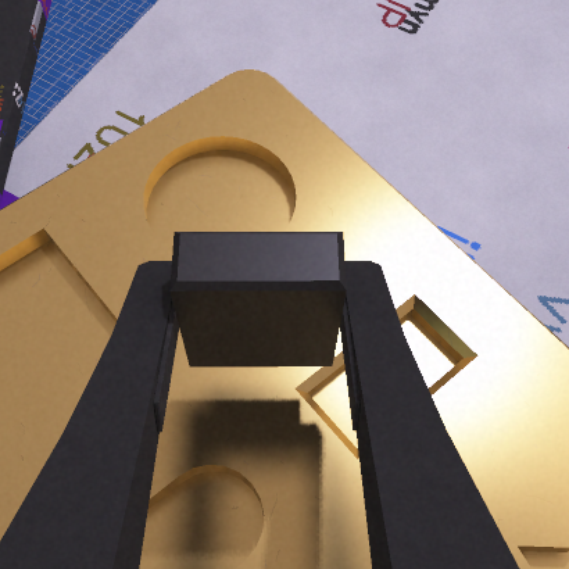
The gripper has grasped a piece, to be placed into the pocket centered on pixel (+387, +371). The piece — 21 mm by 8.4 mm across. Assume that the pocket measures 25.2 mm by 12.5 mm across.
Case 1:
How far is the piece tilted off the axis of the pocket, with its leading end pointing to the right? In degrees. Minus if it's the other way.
0
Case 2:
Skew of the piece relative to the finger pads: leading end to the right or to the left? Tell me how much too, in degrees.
0°
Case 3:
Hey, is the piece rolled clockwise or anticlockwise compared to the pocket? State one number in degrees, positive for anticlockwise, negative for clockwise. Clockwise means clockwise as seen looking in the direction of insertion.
-39
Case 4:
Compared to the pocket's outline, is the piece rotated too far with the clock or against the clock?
with
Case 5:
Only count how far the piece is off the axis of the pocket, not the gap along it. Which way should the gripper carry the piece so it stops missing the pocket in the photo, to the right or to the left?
It should carry it to the right.
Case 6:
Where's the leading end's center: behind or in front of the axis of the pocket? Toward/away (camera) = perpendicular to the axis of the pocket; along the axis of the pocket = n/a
In front
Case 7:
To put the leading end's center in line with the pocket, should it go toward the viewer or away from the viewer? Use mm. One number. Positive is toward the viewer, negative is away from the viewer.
-5
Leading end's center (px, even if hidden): (261, 343)
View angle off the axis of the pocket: 23°
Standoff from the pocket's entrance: 15 mm
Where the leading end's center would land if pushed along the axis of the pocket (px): (262, 378)
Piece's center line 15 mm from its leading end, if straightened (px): (259, 297)
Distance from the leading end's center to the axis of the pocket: 21 mm
